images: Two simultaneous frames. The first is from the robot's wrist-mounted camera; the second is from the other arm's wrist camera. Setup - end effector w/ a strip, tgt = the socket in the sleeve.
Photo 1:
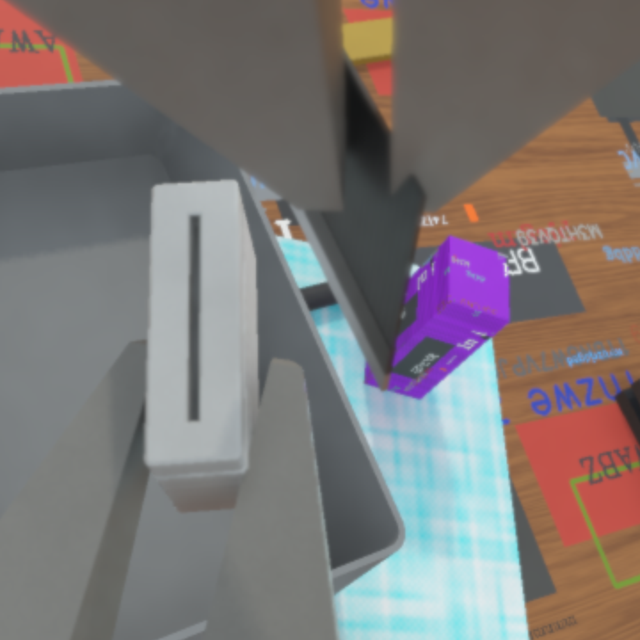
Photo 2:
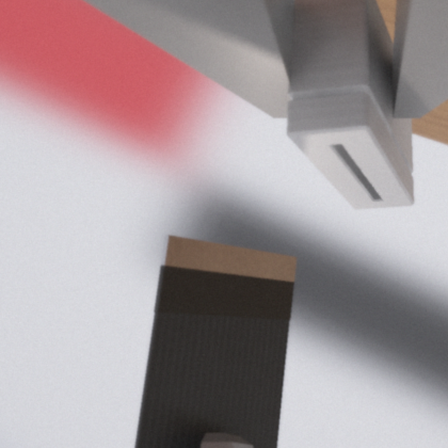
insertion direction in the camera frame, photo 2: [0.00, -0.93, 0.38]
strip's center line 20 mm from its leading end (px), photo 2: (220, 389)

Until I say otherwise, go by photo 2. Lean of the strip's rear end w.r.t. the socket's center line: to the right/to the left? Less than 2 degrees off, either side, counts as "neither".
left

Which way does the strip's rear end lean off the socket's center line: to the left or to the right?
left
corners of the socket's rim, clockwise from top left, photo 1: (189, 214), (199, 213), (198, 420), (186, 421)

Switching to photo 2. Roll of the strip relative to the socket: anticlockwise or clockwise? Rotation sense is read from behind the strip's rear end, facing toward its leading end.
anticlockwise
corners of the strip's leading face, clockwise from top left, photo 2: (167, 235), (171, 235), (295, 256), (291, 256)

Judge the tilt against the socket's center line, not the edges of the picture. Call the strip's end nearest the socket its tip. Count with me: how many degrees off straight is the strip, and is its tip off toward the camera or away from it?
7 degrees, toward the camera.

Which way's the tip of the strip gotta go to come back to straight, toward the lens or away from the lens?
Away
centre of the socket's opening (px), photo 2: (359, 176)
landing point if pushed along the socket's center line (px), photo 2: (242, 178)
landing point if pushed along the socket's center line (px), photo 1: (339, 327)

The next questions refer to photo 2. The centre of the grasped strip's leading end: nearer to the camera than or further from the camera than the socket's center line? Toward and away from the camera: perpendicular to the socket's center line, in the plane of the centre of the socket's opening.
further

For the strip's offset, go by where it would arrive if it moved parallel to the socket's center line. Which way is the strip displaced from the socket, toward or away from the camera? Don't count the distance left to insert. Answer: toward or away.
away
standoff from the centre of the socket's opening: 10.8 mm
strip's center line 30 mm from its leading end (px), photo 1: (353, 129)
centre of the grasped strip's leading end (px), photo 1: (335, 291)
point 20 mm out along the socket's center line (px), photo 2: (359, 309)
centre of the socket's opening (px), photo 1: (193, 312)
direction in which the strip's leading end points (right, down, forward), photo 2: [0.07, -0.96, 0.26]

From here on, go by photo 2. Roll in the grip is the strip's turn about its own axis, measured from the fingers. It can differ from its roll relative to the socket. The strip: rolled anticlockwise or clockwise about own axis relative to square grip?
anticlockwise
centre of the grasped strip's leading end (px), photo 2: (237, 247)

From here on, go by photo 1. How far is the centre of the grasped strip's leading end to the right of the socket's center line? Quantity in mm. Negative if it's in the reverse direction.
16.9

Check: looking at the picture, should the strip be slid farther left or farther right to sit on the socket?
Farther left
